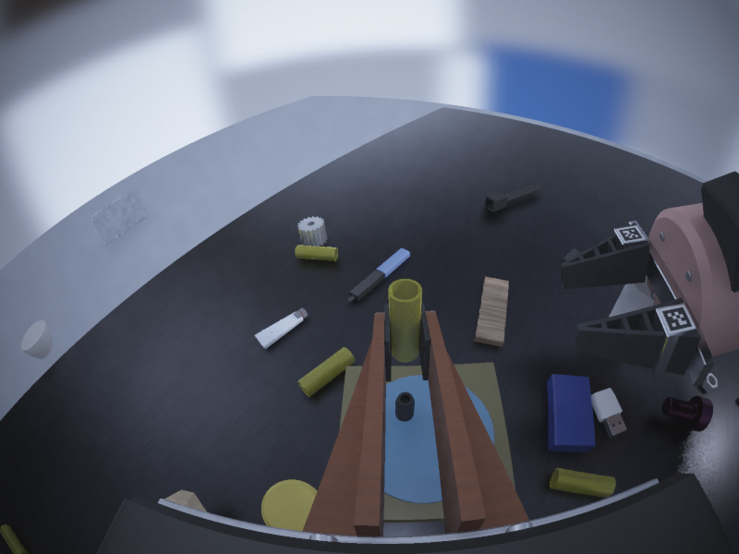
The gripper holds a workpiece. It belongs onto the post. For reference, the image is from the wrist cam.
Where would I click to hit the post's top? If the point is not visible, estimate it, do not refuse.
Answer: [405, 398]
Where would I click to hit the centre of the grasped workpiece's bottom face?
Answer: [405, 351]
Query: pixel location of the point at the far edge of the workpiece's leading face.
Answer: [405, 340]
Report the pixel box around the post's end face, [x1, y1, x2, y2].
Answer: [397, 392, 413, 405]
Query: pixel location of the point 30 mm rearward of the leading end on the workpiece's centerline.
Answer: [405, 302]
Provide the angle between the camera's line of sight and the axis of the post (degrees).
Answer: 26°
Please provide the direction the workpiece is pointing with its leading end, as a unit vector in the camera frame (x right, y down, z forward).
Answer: [0.07, 0.76, 0.64]
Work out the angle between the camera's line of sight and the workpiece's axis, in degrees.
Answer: 35°
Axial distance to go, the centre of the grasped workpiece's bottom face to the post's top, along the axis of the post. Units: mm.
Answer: 21 mm
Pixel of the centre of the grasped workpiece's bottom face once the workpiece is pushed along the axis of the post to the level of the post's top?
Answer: [404, 375]
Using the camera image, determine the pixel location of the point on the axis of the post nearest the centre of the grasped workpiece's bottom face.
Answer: [406, 376]
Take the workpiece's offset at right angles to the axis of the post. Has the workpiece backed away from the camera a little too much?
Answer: Yes
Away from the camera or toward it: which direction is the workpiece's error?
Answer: Away from the camera.
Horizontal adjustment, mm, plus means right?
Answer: 1 mm
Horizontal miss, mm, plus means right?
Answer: -1 mm
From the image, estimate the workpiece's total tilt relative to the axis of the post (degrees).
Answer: 1°
